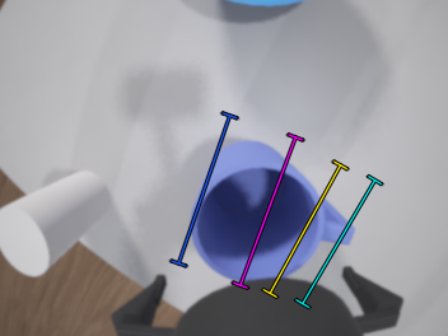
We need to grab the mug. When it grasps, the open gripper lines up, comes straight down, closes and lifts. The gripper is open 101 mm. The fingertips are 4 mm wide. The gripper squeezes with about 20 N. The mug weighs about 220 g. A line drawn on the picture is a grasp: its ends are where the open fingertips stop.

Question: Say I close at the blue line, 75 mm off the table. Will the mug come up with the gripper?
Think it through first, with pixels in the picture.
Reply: Open fingertips: (178, 263) and (229, 115)
Way in: clear.
The fingers overlap it by 23 mm from their tips.
They meet a corner or a slope.
That's too steep for friction to hold.
Answer: No
